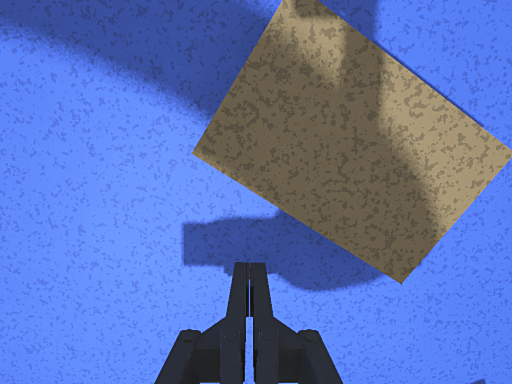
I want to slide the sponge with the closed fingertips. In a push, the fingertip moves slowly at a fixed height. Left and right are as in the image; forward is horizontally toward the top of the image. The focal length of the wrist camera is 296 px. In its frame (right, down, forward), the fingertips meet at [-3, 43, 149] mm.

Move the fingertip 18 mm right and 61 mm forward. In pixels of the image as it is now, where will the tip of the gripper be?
[290, 156]

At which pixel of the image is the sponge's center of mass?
[343, 148]

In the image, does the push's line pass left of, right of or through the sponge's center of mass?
Left of it

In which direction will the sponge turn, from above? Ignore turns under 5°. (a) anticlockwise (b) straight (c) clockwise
c

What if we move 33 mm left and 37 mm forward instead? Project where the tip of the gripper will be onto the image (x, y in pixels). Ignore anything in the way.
[180, 208]

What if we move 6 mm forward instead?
[249, 267]

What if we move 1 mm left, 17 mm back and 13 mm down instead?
[248, 292]

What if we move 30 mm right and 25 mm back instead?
[306, 318]

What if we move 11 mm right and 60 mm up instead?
[284, 381]
